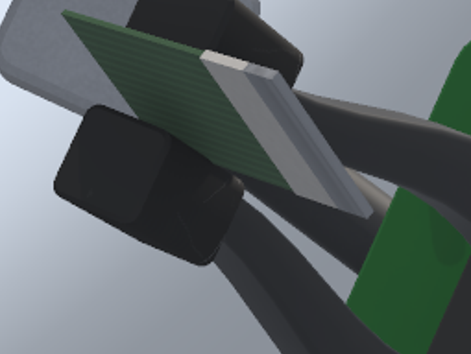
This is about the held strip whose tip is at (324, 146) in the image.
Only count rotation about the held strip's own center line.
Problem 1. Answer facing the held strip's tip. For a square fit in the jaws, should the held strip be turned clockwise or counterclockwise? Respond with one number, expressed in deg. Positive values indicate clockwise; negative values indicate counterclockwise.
-21

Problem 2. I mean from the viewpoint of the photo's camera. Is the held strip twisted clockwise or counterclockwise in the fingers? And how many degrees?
21° clockwise
